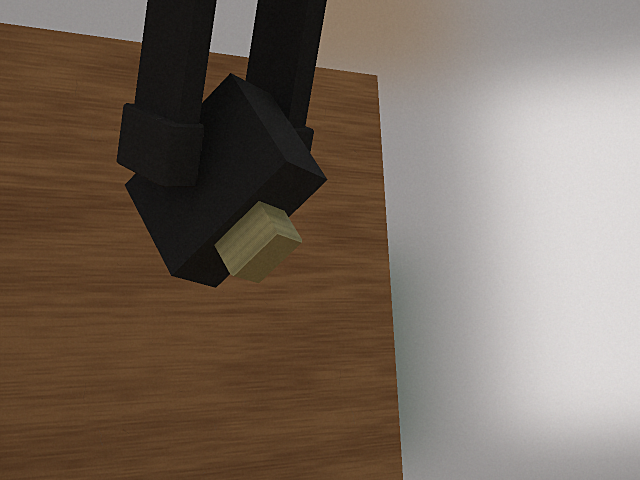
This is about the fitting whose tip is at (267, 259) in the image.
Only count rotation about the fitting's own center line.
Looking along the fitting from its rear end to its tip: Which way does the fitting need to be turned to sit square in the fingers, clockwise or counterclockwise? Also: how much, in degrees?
Clockwise, 20 degrees
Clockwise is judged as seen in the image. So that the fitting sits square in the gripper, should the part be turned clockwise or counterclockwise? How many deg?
Counterclockwise, 20 degrees
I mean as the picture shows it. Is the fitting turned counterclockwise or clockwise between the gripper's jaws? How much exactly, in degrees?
Clockwise, 20 degrees
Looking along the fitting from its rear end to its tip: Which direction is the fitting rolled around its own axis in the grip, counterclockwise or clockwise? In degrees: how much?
Counterclockwise, 20 degrees
